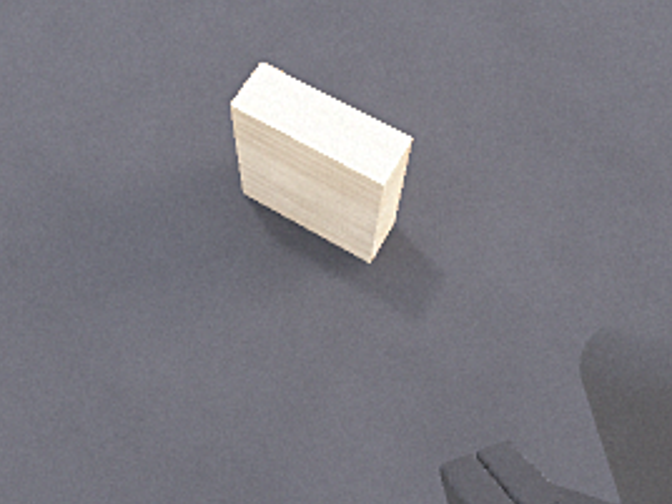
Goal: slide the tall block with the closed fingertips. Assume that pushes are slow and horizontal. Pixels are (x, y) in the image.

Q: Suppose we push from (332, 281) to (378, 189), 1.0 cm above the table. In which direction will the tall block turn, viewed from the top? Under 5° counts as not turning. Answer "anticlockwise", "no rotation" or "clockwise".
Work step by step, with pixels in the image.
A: In the image, it goes mostly up.
The center of mass is at (319, 168). Projected to the push's height, it's at (318, 197).
The push's line passes right of the center of mass.
Pushing up, right of the center of mass, turns it counterclockwise.
Answer: anticlockwise
